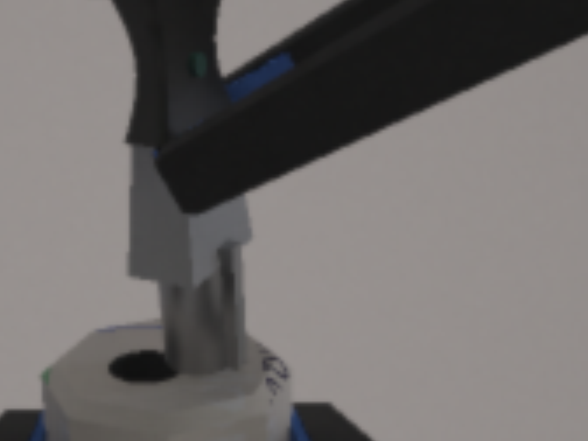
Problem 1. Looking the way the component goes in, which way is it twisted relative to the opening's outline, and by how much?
Clockwise, 31.8°

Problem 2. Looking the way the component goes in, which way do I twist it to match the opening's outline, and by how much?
Counterclockwise, 31.8°

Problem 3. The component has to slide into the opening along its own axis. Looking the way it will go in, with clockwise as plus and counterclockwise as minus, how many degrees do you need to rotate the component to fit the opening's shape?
-31.8°

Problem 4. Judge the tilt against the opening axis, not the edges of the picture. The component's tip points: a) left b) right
b

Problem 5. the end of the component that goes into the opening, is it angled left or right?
right

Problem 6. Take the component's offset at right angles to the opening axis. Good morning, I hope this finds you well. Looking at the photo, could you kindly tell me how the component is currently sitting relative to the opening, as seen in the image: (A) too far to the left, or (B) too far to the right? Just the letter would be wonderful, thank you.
B

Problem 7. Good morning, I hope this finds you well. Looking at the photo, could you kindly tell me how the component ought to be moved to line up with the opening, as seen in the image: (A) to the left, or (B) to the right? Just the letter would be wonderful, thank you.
A

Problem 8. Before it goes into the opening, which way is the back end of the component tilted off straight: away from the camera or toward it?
The back end is tilted 6.3° toward the camera.

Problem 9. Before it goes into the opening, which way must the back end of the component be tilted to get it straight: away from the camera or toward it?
The back end must be tilted 6.3° away from the camera.

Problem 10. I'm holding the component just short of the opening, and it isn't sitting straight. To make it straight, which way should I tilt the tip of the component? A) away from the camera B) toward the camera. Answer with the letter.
B
